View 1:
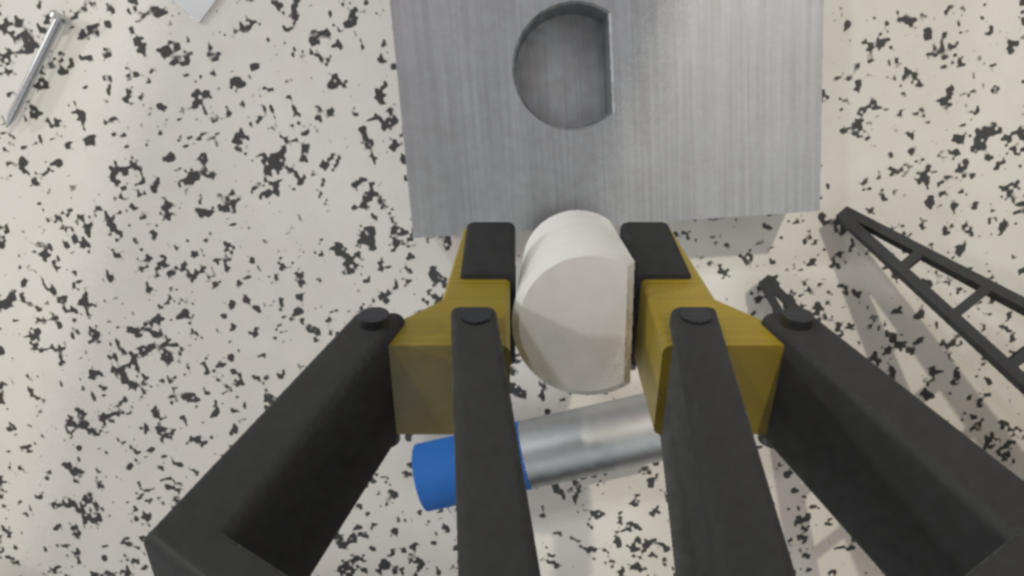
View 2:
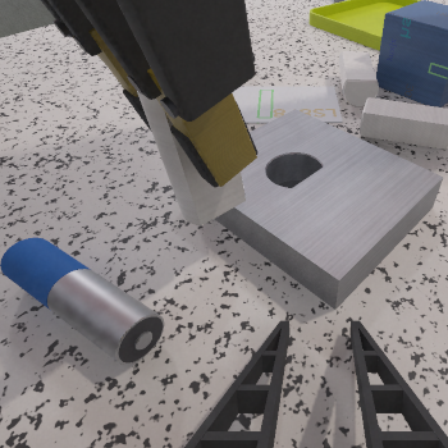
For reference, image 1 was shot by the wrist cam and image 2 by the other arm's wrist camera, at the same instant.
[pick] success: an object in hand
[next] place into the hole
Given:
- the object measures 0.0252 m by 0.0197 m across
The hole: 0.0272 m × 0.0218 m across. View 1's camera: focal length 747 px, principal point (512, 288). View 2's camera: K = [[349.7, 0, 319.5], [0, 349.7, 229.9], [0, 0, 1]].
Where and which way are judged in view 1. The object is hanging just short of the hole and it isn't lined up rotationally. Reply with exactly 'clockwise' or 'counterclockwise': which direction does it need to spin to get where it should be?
counterclockwise

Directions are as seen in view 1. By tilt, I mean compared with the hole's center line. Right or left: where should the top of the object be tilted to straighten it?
right

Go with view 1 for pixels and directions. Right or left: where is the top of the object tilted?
left

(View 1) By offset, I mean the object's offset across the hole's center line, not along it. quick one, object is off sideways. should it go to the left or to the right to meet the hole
to the left

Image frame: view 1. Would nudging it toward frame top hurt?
No

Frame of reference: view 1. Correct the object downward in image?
No
